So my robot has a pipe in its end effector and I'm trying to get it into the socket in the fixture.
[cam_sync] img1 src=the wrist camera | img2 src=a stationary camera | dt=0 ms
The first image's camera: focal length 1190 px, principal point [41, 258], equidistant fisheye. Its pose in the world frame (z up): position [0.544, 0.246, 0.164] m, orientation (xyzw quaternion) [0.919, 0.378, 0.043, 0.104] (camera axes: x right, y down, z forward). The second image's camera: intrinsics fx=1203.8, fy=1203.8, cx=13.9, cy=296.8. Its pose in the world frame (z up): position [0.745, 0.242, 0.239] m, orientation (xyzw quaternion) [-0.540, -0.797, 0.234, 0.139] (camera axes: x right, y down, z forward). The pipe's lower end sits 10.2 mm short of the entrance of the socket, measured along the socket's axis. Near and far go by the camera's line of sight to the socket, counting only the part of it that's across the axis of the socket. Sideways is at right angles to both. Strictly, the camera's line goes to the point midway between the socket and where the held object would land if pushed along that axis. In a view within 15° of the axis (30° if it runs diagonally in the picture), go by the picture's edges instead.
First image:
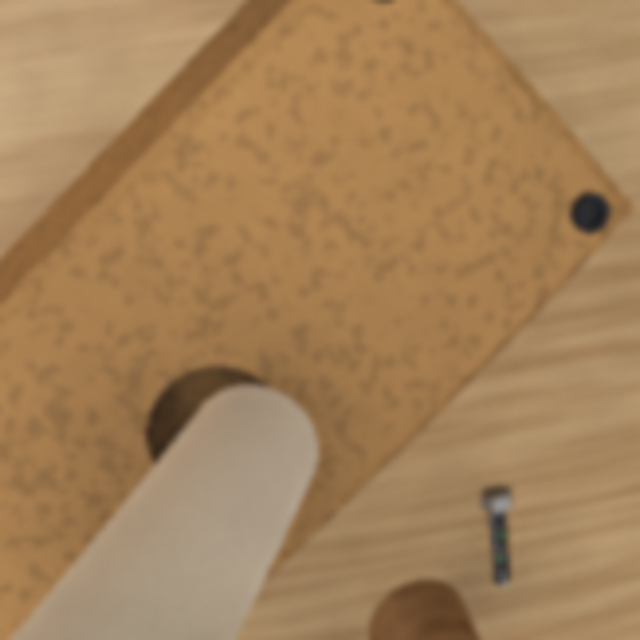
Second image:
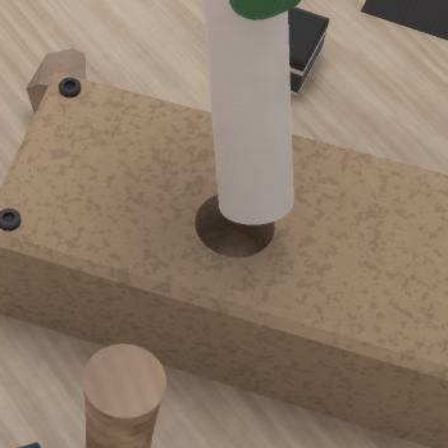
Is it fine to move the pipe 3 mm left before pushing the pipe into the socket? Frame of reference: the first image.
No. Swing the pipe's rear end 20° right and 10° away from the camera, pivoting on its tip. Then make that move, and guide it straight in.
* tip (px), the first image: [253, 448]
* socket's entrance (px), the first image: [214, 431]
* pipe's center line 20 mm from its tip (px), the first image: [209, 519]
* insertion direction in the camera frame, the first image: [0.00, -0.22, 0.97]
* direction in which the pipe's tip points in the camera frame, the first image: [0.38, -0.20, 0.90]
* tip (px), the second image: [256, 203]
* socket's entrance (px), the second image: [234, 224]
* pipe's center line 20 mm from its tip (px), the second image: [251, 117]
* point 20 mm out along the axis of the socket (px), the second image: [247, 165]
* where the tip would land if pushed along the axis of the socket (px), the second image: [249, 232]
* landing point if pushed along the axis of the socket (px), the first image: [239, 416]
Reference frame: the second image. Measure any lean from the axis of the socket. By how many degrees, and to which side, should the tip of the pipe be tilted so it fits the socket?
13° to the left
